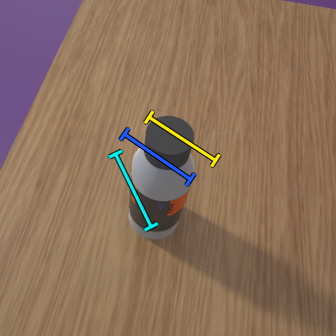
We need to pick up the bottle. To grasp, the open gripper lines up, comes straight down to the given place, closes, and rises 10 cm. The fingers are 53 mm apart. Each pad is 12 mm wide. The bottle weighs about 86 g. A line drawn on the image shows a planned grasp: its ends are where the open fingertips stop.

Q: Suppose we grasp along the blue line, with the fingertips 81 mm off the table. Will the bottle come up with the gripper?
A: Yes
